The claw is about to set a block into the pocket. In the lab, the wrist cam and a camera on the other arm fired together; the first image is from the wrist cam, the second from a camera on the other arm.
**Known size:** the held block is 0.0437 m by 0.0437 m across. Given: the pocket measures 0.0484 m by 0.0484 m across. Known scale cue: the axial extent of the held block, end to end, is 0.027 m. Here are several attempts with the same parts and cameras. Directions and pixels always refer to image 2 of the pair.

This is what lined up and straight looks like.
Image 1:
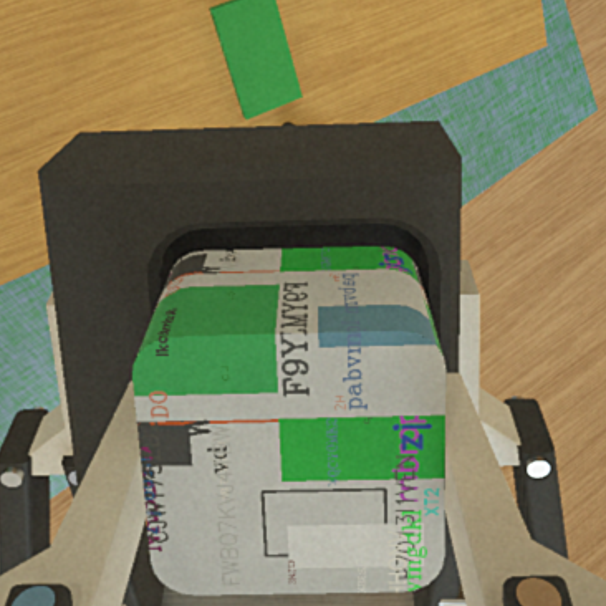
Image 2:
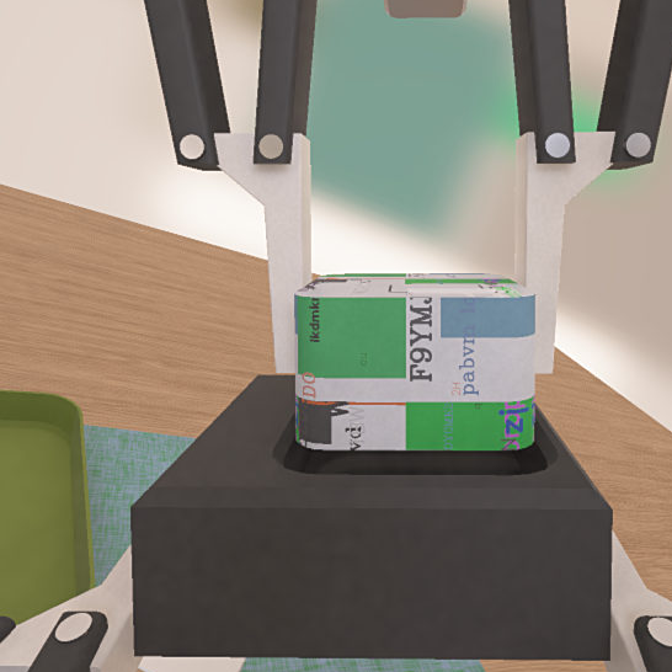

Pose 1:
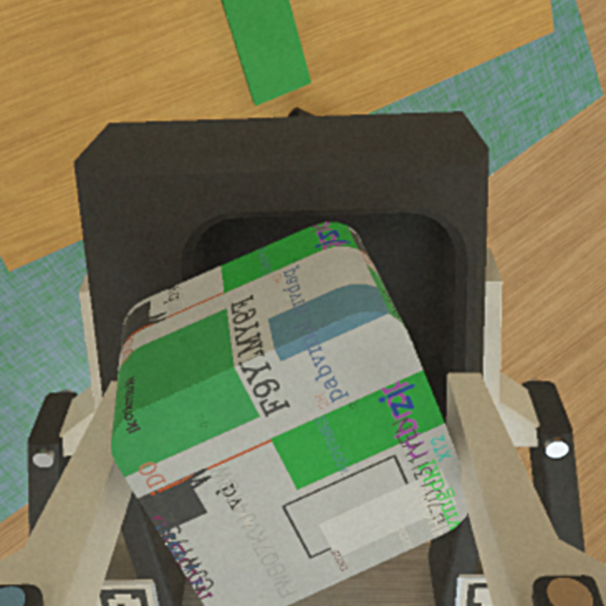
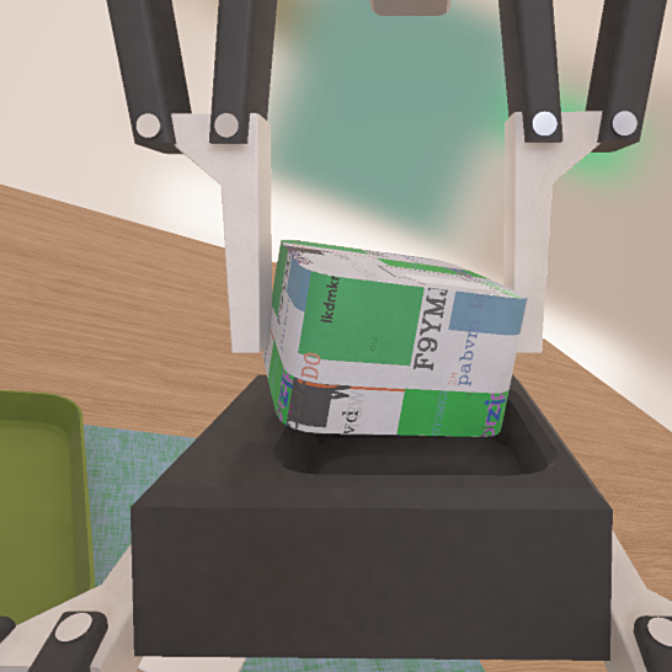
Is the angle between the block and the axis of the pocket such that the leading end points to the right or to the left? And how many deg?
10° left

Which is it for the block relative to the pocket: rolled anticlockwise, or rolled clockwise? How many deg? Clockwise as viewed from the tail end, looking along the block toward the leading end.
19° anticlockwise

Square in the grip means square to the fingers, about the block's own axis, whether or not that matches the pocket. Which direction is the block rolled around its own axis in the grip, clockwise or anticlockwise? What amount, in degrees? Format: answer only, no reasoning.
19° anticlockwise
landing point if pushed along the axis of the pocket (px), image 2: (372, 417)
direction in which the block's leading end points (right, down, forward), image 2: [-0.18, 0.98, 0.10]

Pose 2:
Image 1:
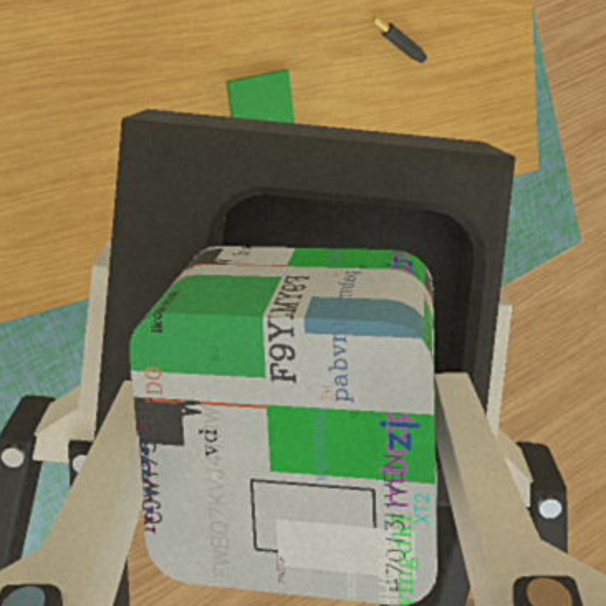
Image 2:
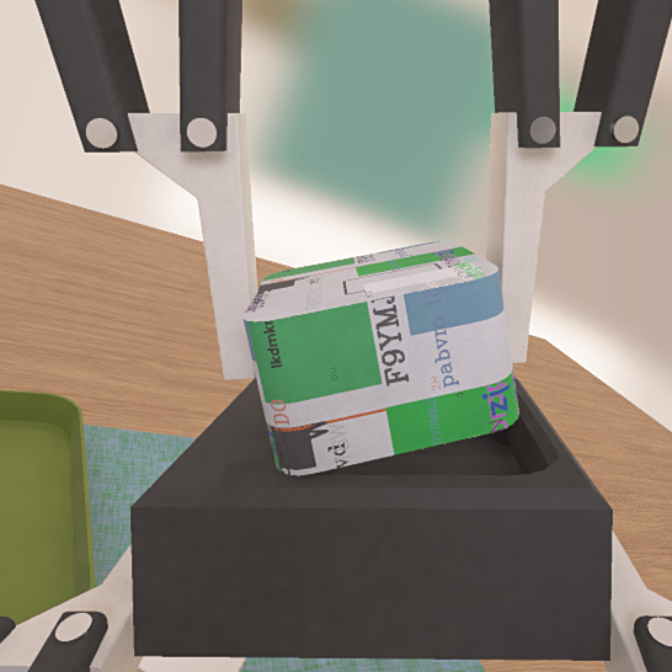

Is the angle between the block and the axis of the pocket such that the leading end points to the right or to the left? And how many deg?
9° right

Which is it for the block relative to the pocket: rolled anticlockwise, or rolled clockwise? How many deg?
8° anticlockwise

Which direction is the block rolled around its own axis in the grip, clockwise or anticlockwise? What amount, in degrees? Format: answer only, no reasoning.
1° anticlockwise
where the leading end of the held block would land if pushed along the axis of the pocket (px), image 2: (389, 425)
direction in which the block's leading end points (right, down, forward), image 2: [0.17, 0.97, 0.17]

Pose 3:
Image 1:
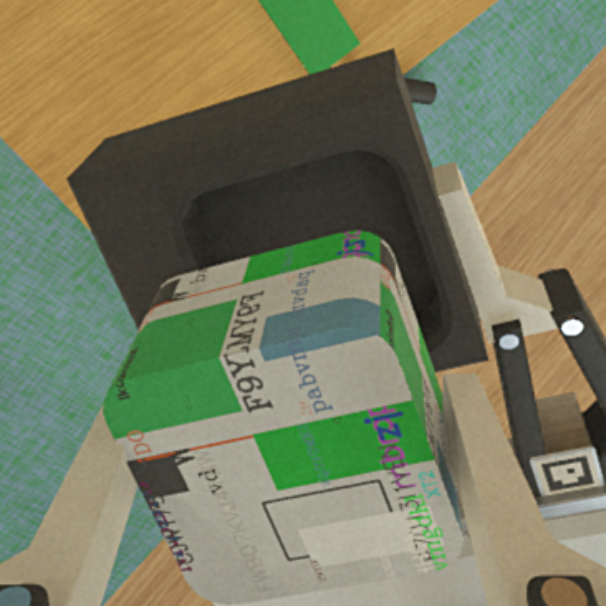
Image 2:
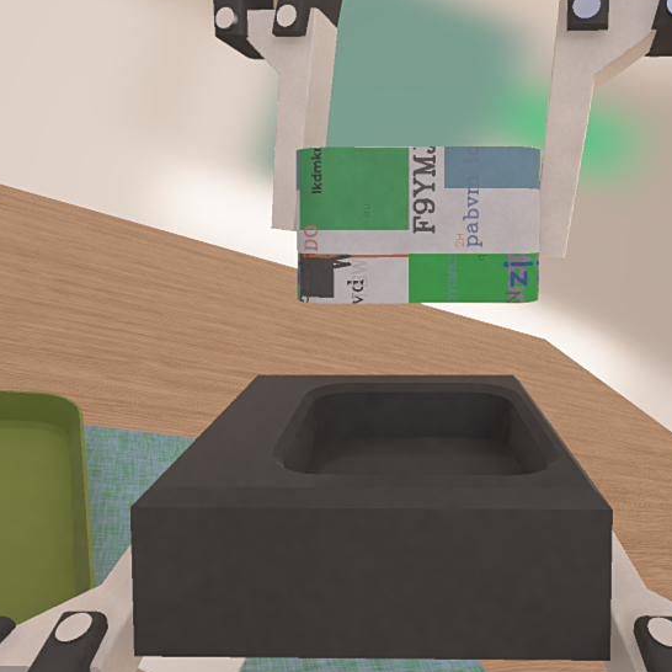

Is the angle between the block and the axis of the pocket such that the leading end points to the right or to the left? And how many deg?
0°

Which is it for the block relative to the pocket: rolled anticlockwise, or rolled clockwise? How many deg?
0°

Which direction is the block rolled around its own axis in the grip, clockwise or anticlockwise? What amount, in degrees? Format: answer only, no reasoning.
17° anticlockwise
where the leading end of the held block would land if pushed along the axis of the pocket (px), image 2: (415, 418)
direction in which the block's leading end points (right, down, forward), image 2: [0.00, 1.00, 0.05]

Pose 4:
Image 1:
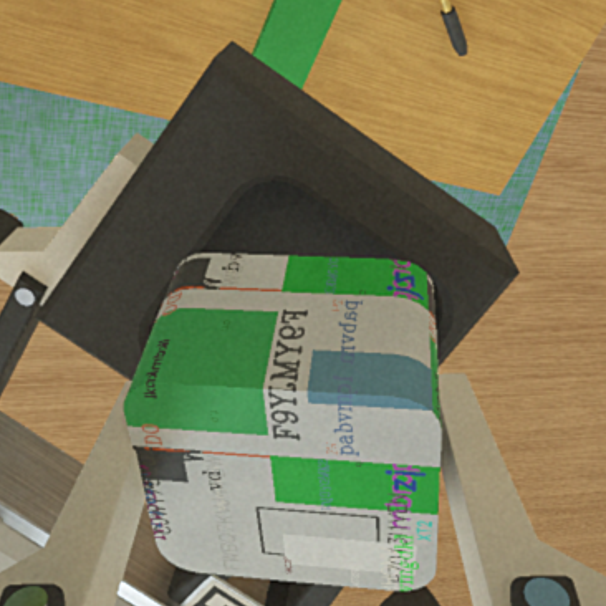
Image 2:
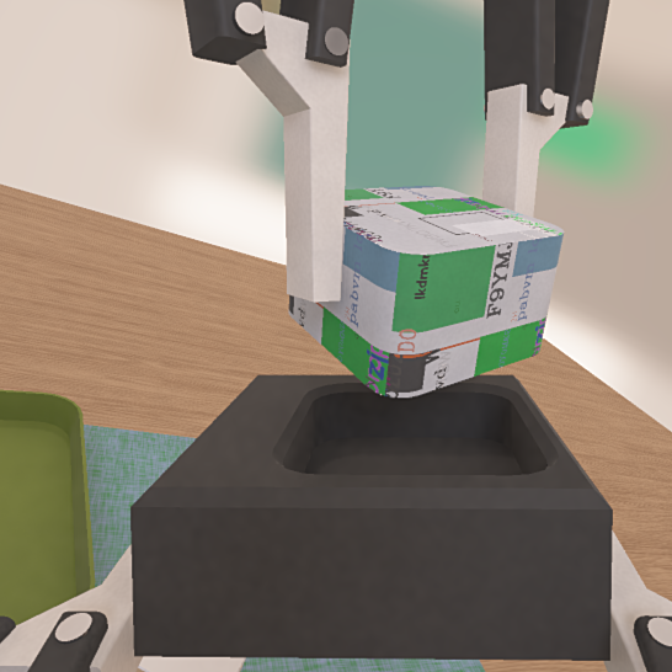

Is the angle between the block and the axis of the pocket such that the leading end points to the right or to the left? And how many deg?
6° left

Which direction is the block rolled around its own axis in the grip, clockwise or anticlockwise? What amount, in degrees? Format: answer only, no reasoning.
1° anticlockwise
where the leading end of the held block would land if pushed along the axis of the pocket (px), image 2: (411, 408)
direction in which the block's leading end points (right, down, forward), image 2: [-0.10, 0.95, 0.31]

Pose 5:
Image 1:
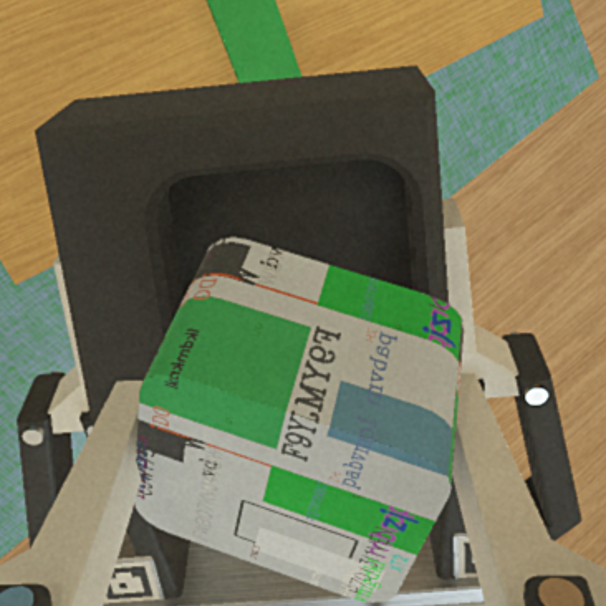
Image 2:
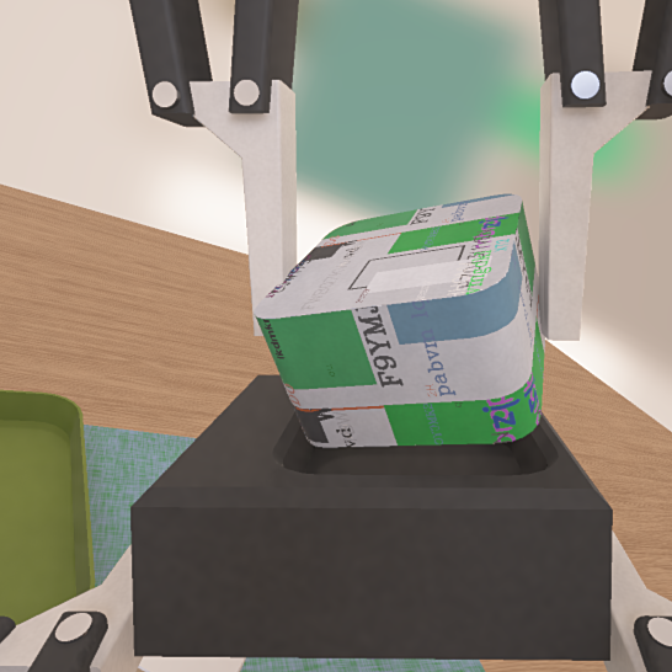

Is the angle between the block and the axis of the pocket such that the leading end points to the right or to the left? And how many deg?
15° right

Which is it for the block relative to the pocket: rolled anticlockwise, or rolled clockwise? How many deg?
18° clockwise

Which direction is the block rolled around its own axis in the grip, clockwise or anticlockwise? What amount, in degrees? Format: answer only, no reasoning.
11° clockwise
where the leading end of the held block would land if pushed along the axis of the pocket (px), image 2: (433, 428)
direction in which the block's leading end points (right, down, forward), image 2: [0.27, 0.90, 0.34]
